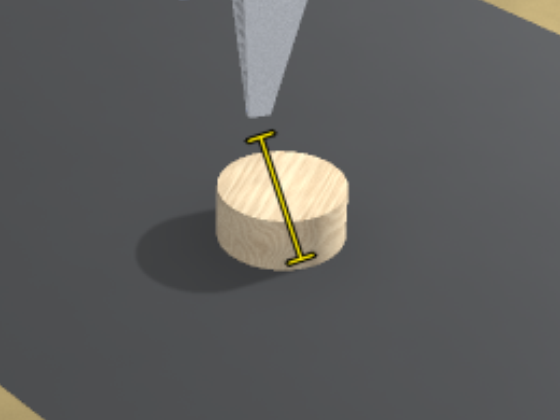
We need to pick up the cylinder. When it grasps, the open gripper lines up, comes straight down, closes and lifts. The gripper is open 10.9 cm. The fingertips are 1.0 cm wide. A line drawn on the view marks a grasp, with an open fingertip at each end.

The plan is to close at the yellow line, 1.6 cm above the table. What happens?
It's held firmly, and lifts cleanly.
